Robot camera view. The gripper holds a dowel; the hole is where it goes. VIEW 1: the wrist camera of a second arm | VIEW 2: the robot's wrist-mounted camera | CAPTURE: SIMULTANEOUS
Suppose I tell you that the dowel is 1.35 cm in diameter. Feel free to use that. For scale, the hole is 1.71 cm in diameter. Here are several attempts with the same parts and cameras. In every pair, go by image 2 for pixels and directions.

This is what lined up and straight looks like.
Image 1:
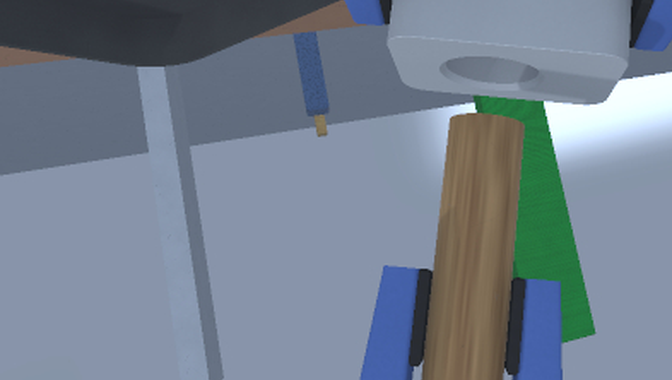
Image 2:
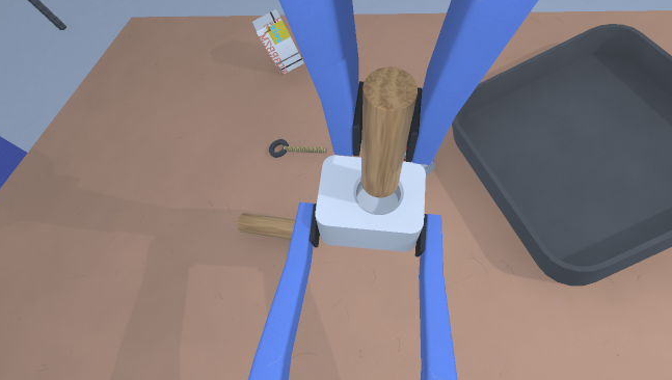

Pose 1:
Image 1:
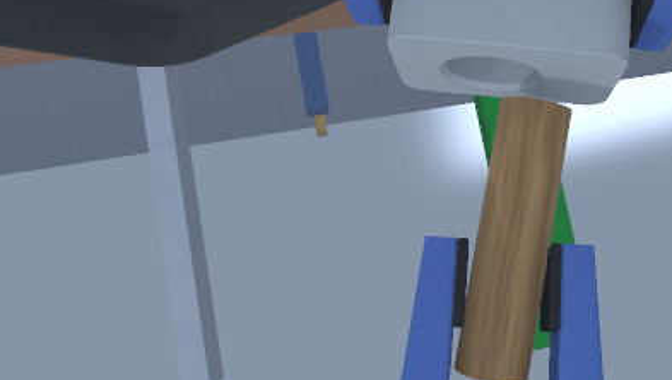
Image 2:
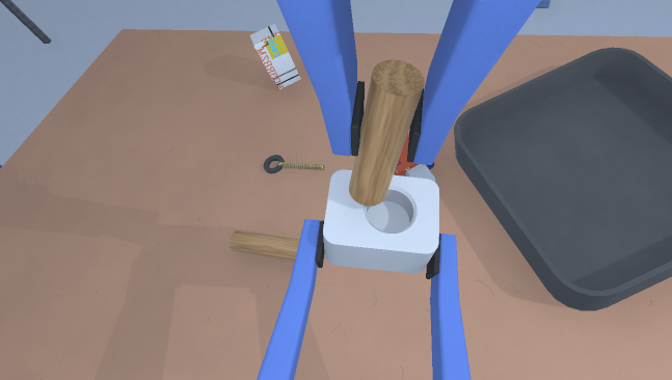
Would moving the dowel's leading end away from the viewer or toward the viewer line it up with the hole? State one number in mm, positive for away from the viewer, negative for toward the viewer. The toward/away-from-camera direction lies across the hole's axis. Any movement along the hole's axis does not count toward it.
-4
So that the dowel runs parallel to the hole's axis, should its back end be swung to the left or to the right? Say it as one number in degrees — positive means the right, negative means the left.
-4
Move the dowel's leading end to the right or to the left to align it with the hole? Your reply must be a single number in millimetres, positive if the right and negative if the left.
9
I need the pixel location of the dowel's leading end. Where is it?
[367, 190]
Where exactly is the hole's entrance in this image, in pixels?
[390, 209]
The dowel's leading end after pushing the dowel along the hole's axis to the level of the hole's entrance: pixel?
[367, 194]
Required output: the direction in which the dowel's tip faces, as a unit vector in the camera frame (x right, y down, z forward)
[-0.16, 0.52, 0.84]

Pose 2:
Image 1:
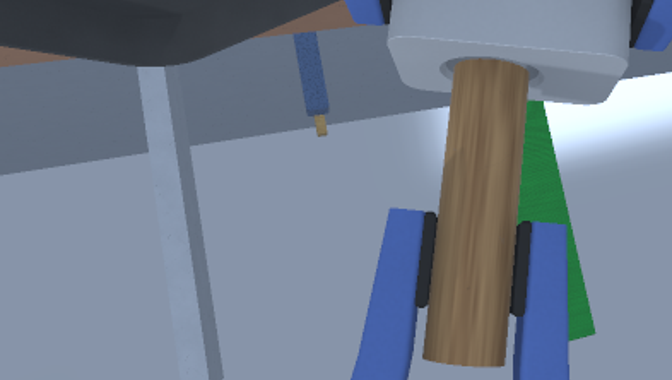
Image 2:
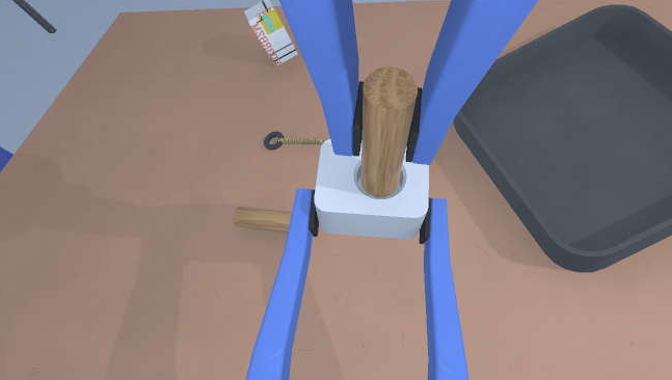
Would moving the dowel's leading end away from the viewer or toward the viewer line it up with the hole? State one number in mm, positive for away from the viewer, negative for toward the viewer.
2
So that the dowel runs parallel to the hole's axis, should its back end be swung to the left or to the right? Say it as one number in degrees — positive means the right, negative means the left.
0
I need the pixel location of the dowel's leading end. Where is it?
[379, 180]
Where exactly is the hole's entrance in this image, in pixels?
[380, 175]
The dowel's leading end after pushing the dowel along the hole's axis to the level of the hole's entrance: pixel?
[379, 180]
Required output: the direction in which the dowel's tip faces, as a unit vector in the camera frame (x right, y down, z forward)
[-0.03, 0.39, 0.92]

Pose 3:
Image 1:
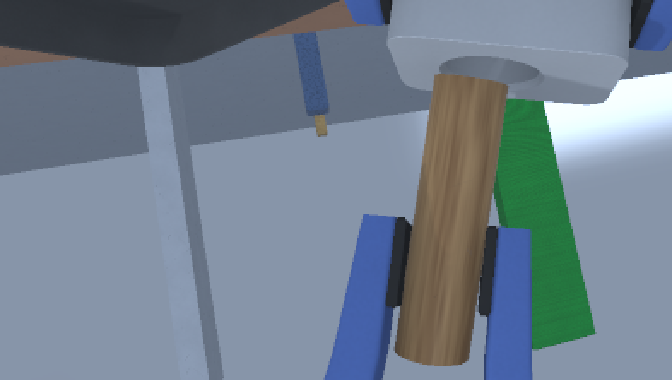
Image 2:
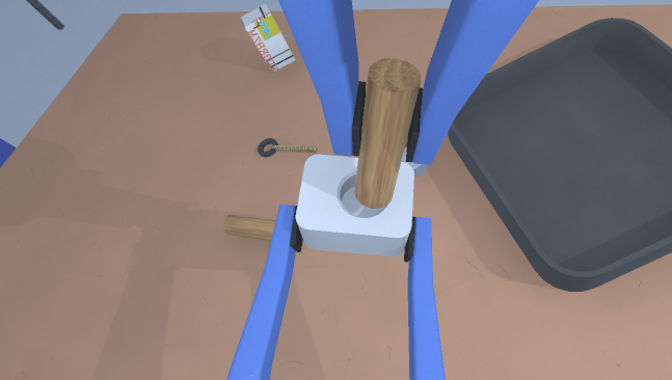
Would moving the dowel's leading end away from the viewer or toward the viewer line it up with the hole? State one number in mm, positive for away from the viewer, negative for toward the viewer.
0
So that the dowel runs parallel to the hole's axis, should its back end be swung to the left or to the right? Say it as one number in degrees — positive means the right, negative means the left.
-3
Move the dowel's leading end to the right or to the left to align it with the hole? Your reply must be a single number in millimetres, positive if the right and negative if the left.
-4
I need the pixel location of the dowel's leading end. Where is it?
[373, 192]
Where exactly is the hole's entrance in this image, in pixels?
[363, 193]
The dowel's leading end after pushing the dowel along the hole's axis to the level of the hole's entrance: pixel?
[373, 194]
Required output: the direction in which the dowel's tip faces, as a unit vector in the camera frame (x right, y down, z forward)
[-0.10, 0.56, 0.82]

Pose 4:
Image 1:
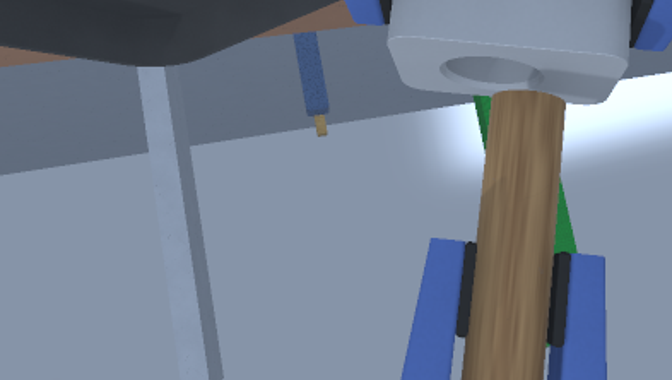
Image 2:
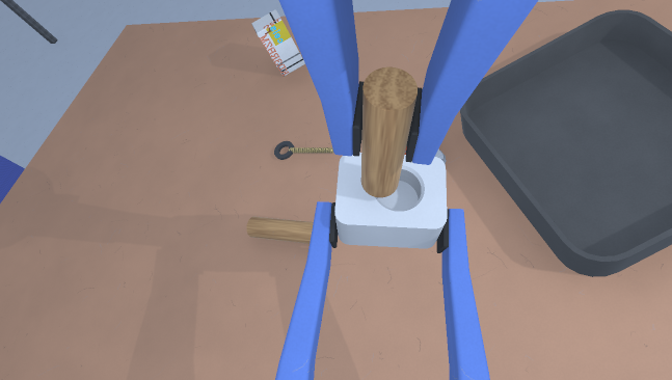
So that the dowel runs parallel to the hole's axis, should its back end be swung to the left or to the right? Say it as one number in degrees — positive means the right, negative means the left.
-1
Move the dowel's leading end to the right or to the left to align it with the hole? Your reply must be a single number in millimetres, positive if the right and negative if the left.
7
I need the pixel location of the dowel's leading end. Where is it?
[379, 180]
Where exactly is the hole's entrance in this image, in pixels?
[398, 187]
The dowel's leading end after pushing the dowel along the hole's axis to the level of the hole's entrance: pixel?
[379, 186]
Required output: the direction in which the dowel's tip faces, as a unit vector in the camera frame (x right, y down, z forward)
[-0.03, 0.39, 0.92]
